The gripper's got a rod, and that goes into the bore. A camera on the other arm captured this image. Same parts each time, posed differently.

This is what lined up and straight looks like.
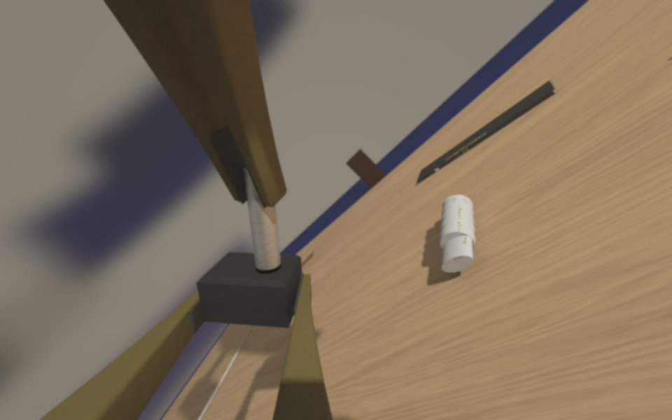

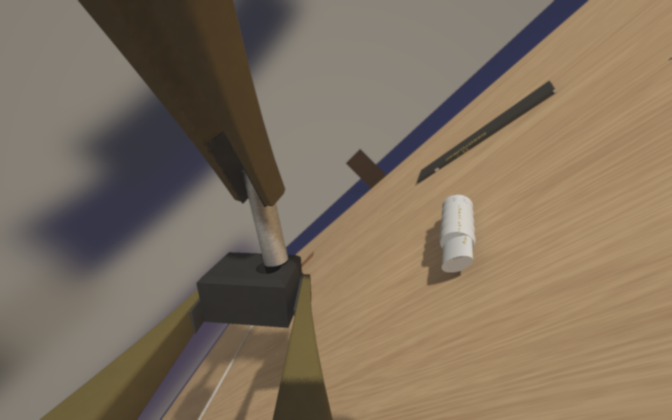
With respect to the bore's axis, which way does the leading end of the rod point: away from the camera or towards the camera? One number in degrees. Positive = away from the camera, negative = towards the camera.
-5
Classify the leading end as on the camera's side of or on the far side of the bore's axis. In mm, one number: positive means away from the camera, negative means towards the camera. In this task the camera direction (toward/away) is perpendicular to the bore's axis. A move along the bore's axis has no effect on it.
+2.7
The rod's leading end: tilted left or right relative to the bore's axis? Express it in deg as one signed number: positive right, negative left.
+6
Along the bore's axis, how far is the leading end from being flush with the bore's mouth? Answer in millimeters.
0.8 mm

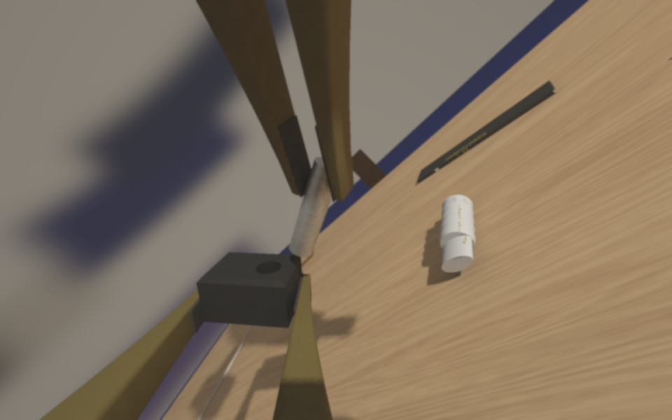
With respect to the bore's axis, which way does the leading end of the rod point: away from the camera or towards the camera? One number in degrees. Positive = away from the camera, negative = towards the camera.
+14
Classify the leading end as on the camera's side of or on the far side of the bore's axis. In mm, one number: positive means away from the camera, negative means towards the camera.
+0.8
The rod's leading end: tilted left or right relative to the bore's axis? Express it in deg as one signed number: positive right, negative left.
-16
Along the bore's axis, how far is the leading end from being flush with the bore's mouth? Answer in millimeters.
5.4 mm

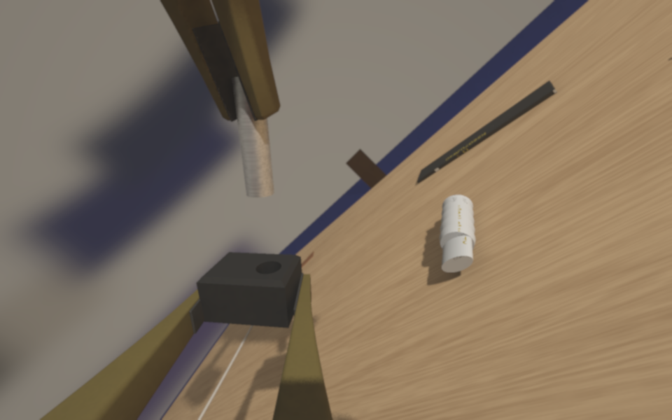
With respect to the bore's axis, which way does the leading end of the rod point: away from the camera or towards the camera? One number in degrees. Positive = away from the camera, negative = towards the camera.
0
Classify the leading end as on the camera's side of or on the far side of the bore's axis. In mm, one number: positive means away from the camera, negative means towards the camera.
0.0
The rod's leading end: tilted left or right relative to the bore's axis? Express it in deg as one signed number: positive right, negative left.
0
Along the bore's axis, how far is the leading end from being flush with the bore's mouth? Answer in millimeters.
27.6 mm

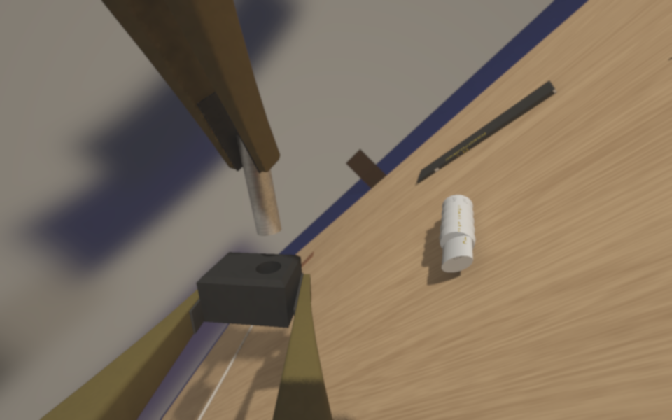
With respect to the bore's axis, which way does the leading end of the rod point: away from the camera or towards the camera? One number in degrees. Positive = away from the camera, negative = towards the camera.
-2
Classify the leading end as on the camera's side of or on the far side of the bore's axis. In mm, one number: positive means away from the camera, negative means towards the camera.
+4.9
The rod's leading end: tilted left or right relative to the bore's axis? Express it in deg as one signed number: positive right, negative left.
+5
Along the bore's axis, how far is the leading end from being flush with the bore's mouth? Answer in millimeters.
12.2 mm

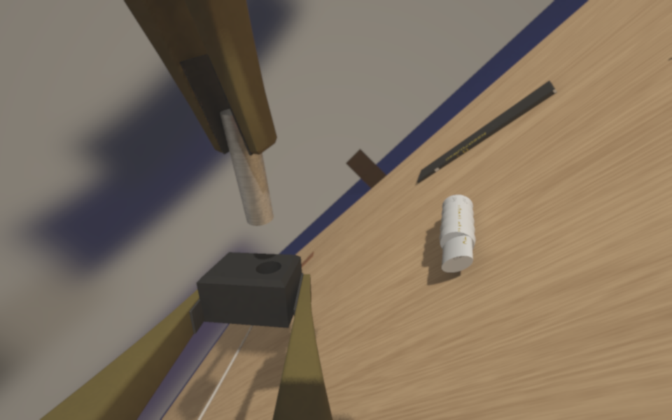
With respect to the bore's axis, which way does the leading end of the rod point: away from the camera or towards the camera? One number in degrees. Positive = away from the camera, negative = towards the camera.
+14
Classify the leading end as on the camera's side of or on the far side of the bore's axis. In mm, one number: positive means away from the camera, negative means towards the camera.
-1.0
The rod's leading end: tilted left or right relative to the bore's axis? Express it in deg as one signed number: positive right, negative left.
+4
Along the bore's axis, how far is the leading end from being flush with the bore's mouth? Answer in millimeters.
19.5 mm

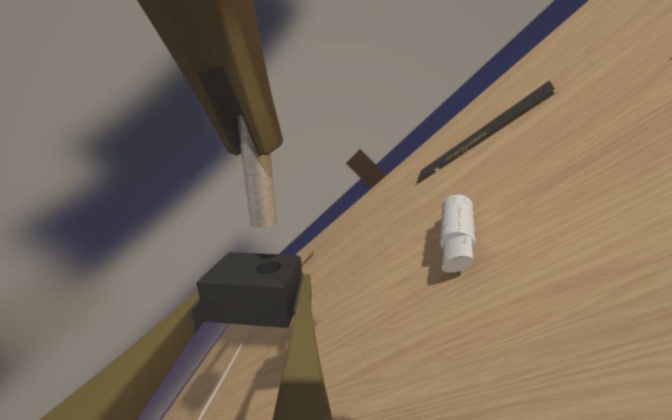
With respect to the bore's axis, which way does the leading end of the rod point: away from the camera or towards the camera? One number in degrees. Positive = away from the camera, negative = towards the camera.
0
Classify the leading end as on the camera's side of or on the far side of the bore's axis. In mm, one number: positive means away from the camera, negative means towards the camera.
-0.1
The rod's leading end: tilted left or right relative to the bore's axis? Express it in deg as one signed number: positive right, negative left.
0
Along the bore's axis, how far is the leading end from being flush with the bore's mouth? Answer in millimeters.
17.5 mm

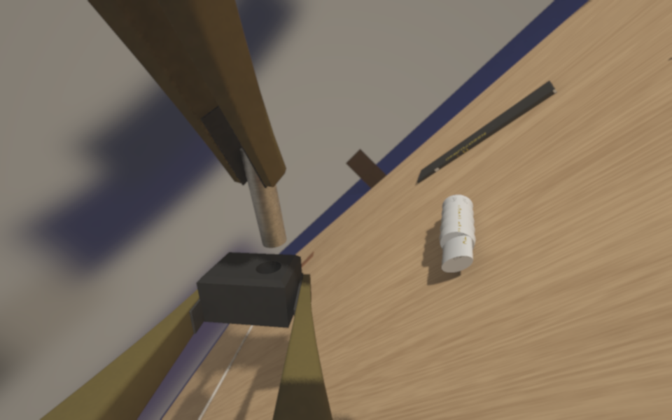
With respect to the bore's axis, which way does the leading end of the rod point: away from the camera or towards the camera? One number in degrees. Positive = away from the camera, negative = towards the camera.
+6
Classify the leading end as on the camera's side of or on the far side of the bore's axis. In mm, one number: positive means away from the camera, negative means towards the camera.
+3.5
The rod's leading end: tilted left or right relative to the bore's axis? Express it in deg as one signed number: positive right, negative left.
+6
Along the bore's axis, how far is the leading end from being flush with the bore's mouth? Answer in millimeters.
8.4 mm
